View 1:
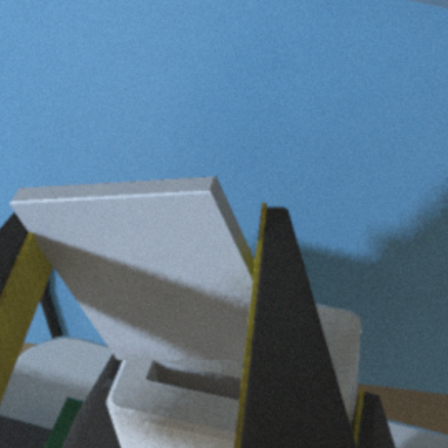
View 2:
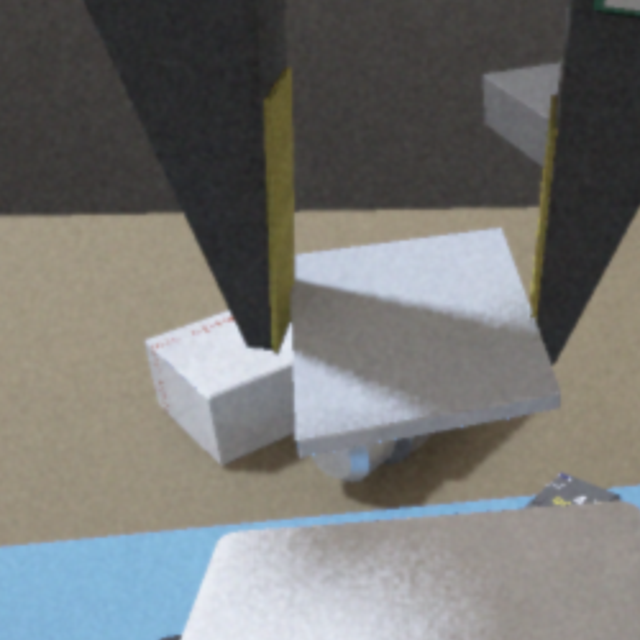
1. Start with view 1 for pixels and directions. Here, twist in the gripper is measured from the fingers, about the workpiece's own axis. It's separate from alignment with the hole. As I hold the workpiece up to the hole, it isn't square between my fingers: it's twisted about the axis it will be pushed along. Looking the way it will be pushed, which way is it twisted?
Clockwise
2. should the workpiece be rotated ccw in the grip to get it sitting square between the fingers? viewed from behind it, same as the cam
yes
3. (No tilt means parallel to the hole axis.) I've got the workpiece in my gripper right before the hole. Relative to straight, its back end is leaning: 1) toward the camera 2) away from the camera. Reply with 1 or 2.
2
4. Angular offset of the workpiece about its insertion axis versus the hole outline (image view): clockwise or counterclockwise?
counterclockwise
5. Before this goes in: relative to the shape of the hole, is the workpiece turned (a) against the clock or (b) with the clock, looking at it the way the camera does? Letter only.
a
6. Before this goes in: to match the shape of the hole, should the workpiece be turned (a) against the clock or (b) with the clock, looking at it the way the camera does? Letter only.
b
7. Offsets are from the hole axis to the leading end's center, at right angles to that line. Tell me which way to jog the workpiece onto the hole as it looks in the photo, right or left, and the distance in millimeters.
Right, 2.7 millimeters
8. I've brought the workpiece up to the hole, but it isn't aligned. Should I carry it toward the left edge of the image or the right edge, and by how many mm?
The right edge, 2.7 mm
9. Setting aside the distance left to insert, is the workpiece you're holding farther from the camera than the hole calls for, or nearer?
Nearer
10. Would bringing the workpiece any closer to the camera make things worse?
Yes
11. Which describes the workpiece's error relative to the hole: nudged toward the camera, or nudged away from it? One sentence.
It's nudged toward the camera.
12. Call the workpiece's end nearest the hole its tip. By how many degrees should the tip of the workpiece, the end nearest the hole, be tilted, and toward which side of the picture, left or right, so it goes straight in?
13° to the left
